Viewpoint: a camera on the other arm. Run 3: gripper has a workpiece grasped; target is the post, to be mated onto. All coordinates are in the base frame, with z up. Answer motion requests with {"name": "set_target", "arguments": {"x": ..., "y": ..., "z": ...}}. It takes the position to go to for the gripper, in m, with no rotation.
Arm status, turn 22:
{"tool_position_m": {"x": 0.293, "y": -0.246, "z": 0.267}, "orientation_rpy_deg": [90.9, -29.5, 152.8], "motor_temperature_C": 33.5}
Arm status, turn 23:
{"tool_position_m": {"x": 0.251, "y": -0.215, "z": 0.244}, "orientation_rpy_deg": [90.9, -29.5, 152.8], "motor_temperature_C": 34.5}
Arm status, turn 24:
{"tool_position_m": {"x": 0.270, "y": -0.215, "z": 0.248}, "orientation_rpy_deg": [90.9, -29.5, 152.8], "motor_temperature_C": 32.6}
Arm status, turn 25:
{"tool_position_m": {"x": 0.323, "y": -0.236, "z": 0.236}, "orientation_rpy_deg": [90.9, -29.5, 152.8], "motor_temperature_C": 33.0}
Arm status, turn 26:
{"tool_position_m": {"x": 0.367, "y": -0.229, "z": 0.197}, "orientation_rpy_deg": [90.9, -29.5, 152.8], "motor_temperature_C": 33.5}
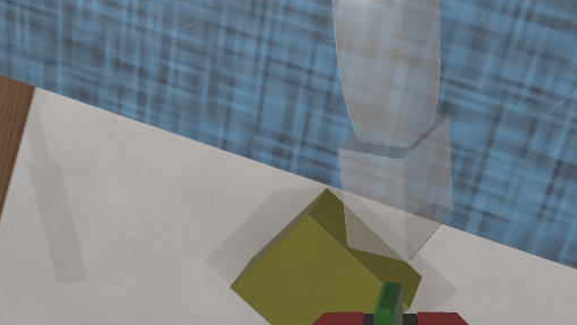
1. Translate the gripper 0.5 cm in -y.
{"name": "set_target", "arguments": {"x": 0.367, "y": -0.234, "z": 0.197}}
